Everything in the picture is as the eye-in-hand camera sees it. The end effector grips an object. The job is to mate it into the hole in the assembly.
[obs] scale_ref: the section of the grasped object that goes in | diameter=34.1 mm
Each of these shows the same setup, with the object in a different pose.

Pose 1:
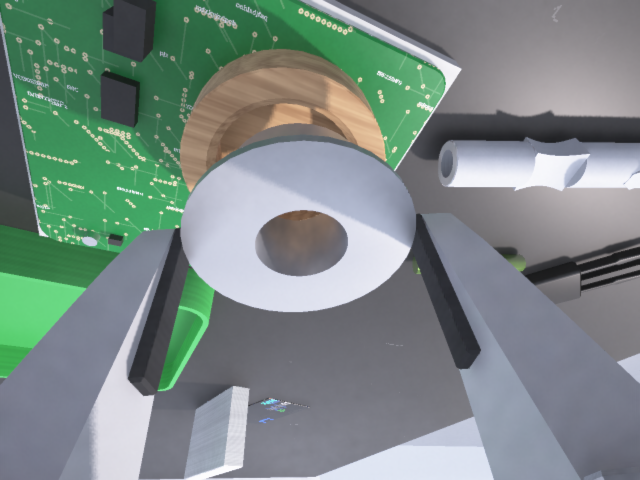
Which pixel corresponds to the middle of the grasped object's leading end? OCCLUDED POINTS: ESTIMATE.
(297, 190)
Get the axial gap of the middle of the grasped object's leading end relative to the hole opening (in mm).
8.3 mm

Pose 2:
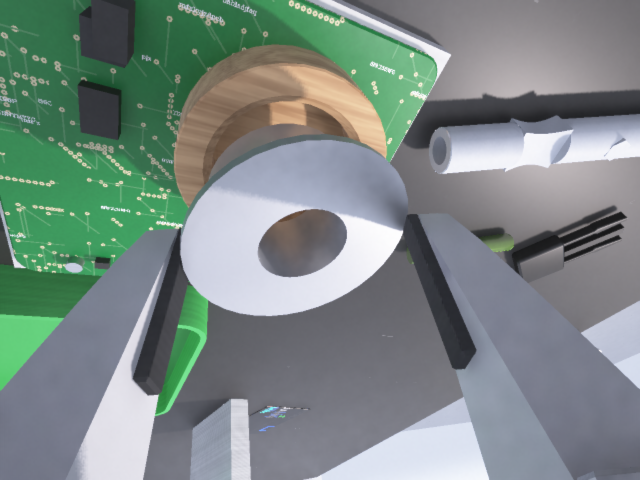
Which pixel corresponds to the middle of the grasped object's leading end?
(281, 192)
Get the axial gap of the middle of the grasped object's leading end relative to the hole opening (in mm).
5.2 mm

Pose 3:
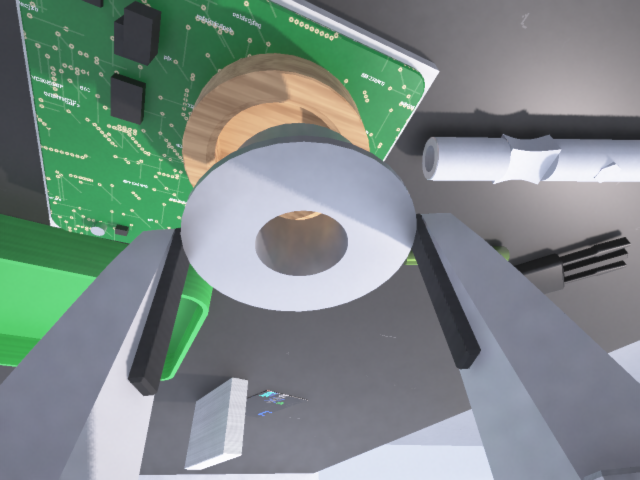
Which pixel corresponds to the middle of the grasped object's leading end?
(298, 190)
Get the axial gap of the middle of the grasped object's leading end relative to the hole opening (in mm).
16.8 mm

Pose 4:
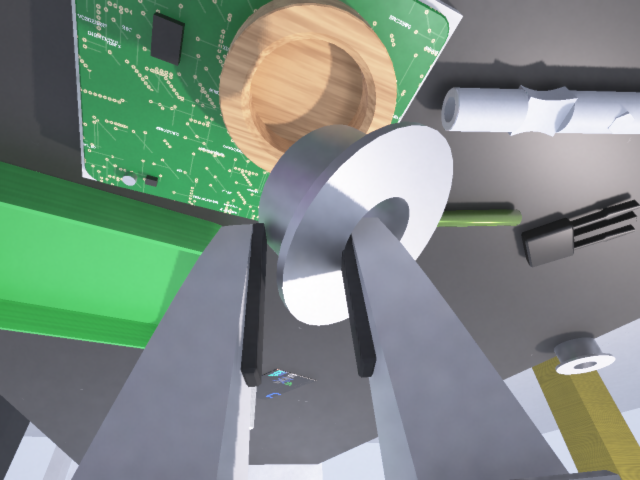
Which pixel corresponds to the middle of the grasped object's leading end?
(321, 196)
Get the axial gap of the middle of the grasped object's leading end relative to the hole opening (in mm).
34.4 mm

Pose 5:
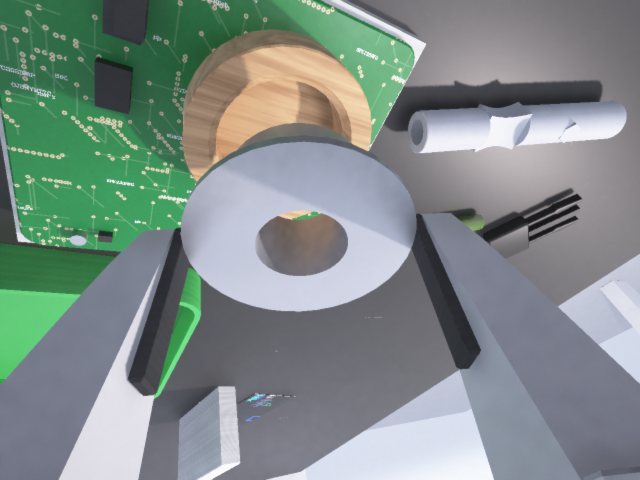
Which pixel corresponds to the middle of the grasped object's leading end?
(298, 190)
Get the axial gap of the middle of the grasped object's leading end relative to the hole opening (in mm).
18.7 mm

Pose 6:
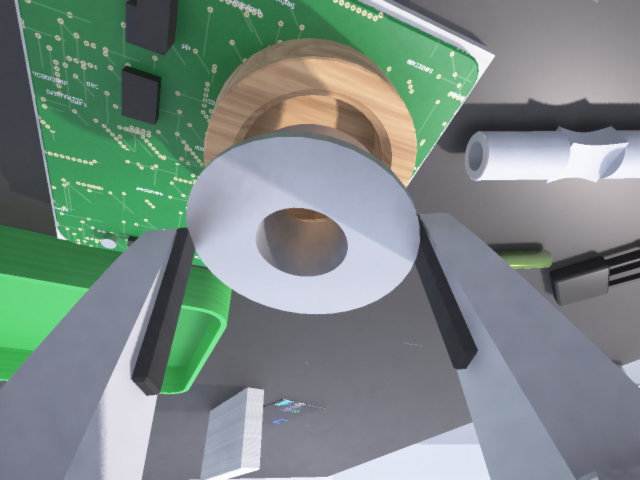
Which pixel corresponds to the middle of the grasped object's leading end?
(311, 192)
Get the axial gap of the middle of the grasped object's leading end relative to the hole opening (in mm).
5.7 mm

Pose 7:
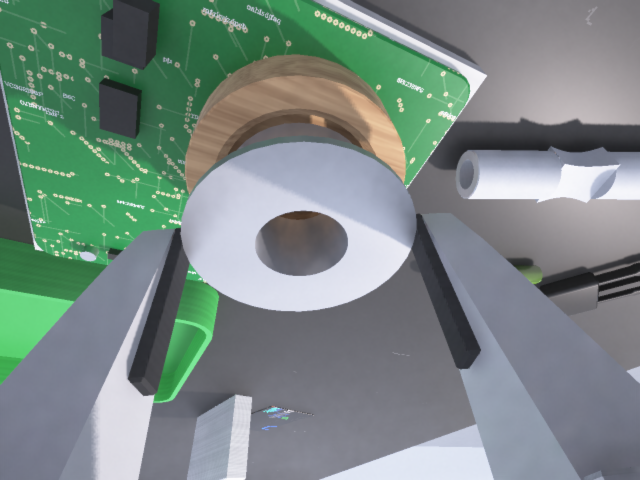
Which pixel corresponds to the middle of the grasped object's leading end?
(298, 190)
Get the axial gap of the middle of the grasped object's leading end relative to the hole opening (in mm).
0.4 mm

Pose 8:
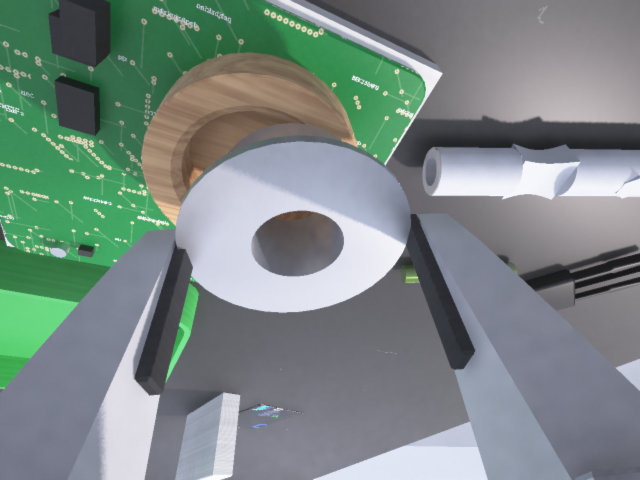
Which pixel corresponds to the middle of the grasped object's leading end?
(291, 191)
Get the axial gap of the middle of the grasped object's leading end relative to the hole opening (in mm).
3.0 mm
